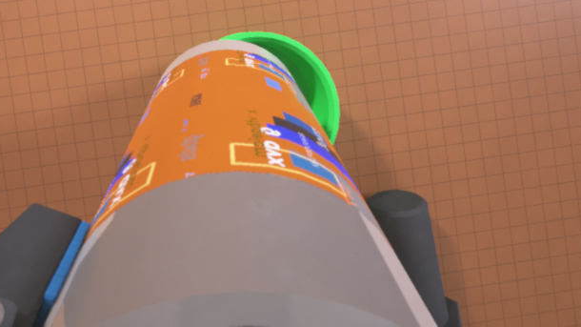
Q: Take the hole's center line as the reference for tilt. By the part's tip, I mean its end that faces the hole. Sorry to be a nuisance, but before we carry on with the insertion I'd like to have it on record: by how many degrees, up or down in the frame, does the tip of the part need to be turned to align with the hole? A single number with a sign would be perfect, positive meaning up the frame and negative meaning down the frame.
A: -15°
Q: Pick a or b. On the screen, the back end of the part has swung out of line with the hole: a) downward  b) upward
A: a
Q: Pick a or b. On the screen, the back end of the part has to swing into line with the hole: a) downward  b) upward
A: b
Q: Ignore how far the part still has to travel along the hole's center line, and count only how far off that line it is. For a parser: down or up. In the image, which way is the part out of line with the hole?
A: up
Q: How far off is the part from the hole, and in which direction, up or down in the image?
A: 3 mm up
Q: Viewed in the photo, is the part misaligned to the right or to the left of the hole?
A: Left
